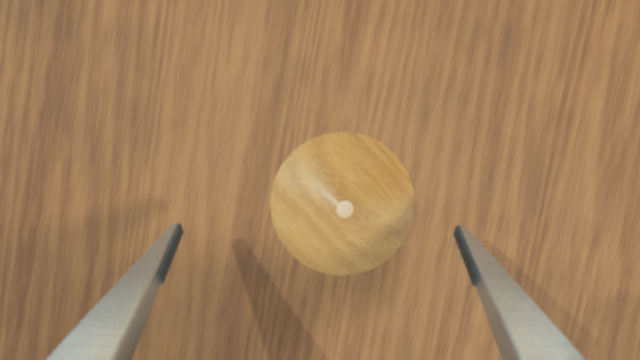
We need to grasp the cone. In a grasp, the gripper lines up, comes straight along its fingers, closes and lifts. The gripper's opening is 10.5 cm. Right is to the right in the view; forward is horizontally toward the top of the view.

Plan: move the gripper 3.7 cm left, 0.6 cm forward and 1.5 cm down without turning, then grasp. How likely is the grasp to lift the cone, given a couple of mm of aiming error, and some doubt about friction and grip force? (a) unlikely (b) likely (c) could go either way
a

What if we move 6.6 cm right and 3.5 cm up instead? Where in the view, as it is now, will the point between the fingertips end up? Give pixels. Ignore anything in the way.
(543, 250)

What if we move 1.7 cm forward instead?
(318, 183)

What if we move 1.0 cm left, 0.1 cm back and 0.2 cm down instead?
(292, 229)

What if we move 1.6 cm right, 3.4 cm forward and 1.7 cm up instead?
(365, 137)

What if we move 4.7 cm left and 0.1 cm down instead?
(197, 228)

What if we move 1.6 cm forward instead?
(318, 186)

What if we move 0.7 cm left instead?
(299, 228)
